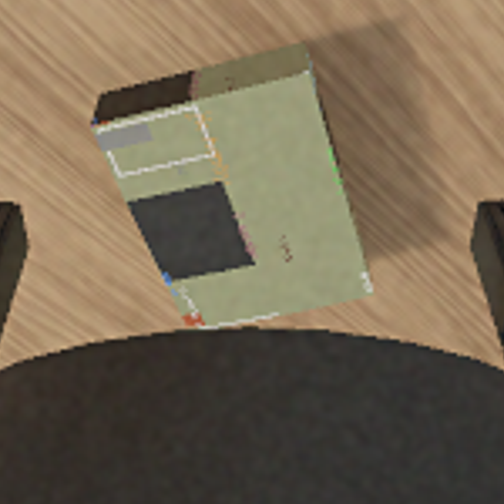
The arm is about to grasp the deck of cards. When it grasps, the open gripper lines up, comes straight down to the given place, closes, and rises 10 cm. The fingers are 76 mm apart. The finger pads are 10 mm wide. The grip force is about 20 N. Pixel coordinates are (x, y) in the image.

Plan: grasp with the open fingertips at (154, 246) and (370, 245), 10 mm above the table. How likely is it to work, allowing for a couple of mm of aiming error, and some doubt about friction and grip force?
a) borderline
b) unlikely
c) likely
a
